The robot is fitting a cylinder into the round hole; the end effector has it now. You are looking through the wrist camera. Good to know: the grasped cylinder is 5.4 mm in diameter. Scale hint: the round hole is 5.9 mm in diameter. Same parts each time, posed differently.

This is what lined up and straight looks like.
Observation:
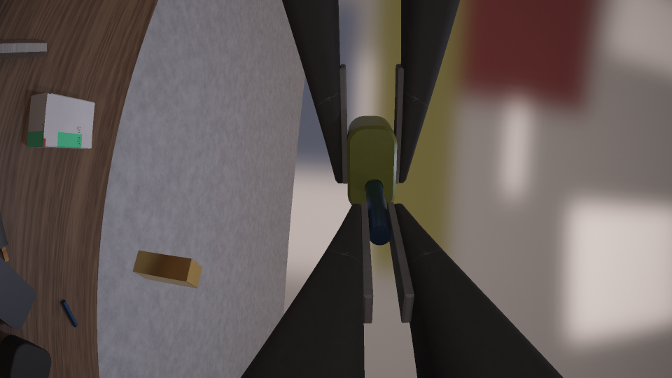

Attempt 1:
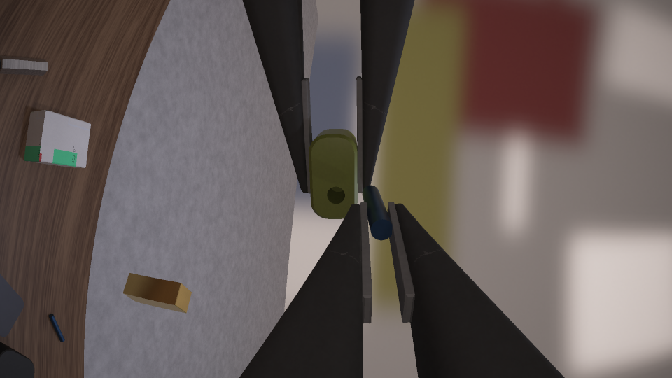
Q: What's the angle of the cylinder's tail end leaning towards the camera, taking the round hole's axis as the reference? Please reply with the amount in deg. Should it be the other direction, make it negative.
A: 0
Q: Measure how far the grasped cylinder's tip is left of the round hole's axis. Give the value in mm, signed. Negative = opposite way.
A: -11.1
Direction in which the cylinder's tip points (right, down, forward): [0.00, -0.27, 0.96]

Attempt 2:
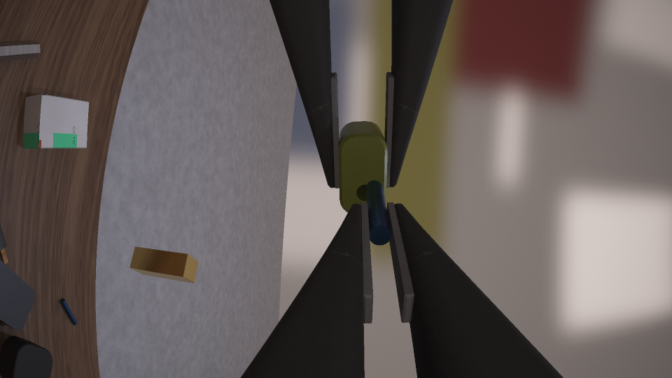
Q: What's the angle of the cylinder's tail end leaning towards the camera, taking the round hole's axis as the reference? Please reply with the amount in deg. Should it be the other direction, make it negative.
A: 2
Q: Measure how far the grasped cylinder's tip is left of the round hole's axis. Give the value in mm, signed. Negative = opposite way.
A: -3.0
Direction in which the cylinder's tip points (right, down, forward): [0.05, -0.37, 0.93]

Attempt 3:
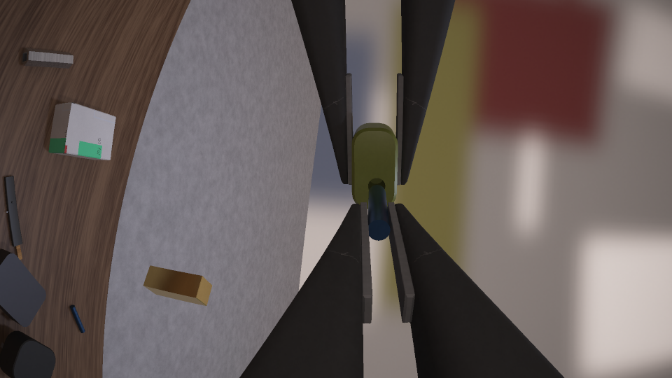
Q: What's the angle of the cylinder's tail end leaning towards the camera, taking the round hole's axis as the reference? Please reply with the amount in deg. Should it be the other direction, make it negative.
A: 0
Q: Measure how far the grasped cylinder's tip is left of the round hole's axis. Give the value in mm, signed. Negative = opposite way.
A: 0.0
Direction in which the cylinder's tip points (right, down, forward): [0.09, -0.28, 0.96]

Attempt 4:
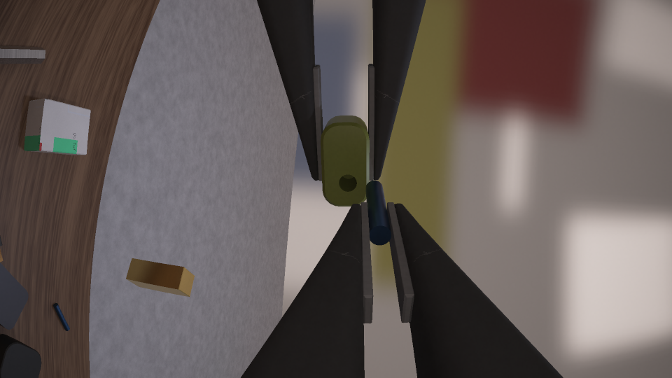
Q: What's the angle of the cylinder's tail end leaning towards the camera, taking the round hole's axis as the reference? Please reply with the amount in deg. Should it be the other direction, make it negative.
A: -3
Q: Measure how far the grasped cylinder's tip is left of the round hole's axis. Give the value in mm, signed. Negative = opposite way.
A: -8.3
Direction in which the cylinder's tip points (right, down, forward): [0.05, -0.37, 0.93]

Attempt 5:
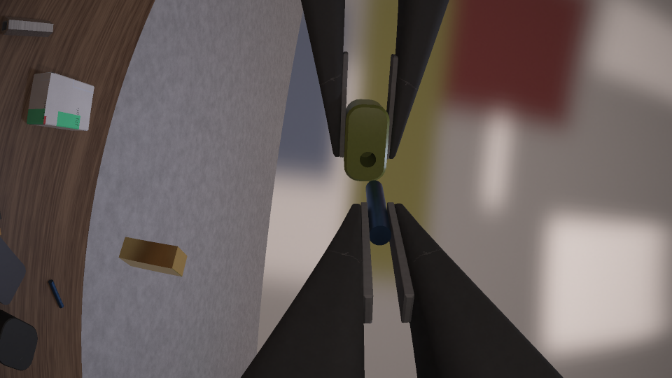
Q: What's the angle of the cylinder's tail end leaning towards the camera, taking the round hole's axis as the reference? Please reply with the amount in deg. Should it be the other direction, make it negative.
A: 0
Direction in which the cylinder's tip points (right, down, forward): [0.05, -0.37, 0.93]

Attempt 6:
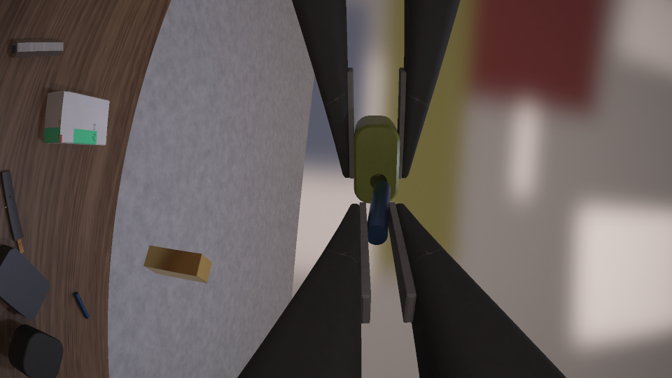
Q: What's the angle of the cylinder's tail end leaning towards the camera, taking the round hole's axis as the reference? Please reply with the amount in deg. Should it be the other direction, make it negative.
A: 1
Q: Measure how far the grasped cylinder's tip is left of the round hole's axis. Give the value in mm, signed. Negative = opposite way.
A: -0.9
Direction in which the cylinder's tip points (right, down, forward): [0.16, -0.37, 0.92]
